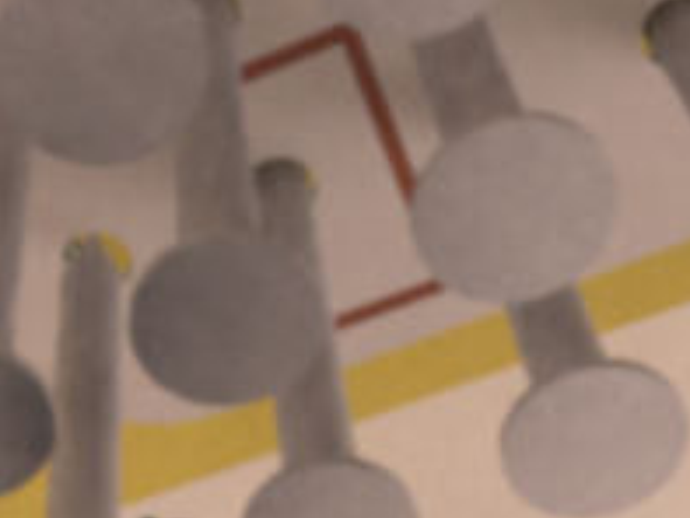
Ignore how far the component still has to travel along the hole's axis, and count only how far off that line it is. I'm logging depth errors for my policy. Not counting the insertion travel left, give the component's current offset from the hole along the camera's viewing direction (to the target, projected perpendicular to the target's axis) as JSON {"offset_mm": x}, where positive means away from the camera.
{"offset_mm": -3}

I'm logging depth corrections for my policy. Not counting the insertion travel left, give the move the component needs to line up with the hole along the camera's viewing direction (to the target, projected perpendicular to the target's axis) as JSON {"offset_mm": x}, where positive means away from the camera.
{"offset_mm": 3}

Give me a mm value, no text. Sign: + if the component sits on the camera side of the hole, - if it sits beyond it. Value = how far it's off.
3
